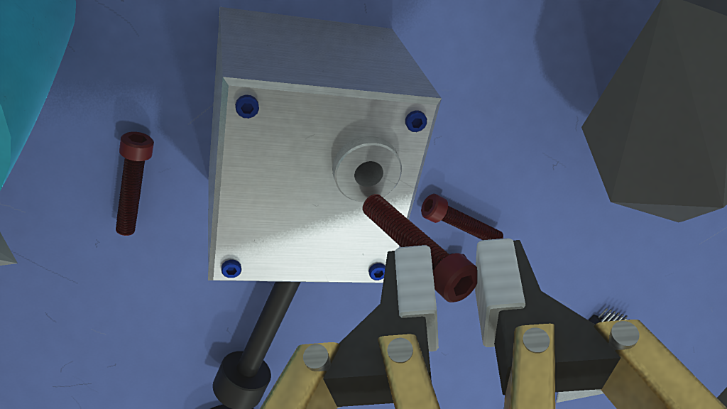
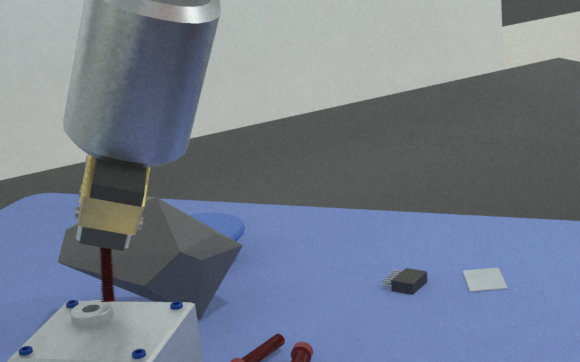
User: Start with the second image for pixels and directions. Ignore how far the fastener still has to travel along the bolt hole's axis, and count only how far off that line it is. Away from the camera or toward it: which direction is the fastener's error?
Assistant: Toward the camera.
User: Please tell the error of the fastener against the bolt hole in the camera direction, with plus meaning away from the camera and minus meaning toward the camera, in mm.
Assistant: -2 mm
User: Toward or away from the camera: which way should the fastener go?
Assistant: Away from the camera
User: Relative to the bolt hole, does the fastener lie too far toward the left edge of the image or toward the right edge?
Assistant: It lies too far toward the right edge.
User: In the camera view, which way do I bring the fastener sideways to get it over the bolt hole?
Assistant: To the left
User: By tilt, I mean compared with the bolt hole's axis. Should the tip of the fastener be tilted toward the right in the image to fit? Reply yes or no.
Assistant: yes
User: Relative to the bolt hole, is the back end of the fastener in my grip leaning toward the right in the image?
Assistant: Yes
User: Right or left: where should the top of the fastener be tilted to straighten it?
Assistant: left
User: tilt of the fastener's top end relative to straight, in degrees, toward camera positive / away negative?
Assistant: -20°
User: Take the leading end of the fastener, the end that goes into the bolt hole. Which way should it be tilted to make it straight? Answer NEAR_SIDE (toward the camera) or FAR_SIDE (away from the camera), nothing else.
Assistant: FAR_SIDE
